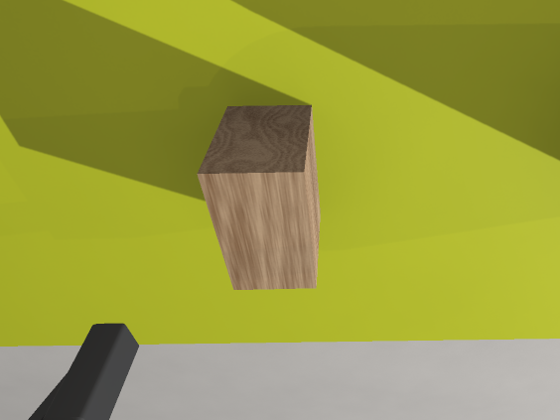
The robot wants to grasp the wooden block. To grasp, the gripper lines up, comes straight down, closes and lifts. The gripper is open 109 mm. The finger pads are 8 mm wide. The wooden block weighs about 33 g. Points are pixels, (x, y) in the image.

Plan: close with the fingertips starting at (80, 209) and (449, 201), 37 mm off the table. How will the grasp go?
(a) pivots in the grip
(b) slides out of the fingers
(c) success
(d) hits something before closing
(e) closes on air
c
